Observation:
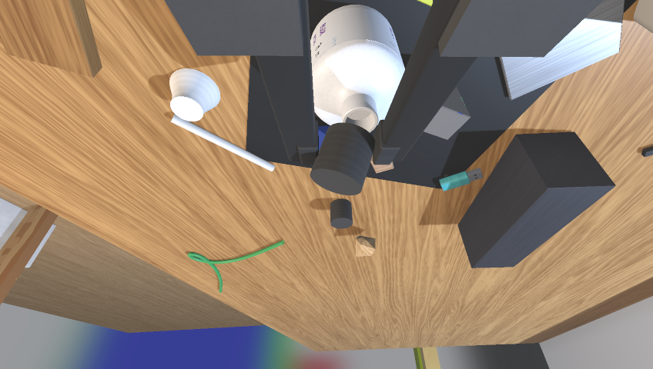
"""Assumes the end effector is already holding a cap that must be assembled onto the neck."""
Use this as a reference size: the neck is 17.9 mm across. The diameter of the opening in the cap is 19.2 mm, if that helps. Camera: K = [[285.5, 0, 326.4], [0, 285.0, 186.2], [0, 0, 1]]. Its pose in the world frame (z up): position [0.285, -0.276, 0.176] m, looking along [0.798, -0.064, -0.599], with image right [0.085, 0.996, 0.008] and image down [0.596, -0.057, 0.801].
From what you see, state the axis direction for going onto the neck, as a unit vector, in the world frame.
[0.00, 0.00, -1.00]
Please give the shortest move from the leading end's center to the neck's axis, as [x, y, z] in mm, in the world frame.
[-1.0, 5.0, 0.0]
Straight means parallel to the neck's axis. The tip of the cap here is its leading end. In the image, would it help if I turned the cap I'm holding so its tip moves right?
No
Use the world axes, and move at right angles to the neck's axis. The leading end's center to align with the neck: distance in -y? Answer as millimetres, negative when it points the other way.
-5.0
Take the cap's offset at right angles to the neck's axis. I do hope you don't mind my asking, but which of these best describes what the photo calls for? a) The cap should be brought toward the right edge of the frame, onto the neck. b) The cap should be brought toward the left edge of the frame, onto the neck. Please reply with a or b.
a
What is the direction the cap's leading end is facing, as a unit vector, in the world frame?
[-0.20, 0.34, -0.92]
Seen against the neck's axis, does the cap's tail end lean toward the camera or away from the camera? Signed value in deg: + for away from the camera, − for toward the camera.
11
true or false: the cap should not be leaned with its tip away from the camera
false
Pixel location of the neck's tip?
(360, 122)
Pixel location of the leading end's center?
(351, 138)
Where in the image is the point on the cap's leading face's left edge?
(327, 133)
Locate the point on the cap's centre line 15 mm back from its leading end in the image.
(341, 165)
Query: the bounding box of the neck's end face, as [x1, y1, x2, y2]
[342, 107, 378, 135]
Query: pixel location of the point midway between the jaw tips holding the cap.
(345, 152)
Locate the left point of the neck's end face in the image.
(342, 124)
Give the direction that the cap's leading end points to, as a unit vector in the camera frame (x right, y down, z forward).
[0.32, -0.88, 0.36]
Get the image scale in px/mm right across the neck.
2.1
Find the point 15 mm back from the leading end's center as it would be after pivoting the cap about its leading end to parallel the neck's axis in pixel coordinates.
(353, 162)
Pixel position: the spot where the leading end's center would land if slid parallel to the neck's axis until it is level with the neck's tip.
(349, 124)
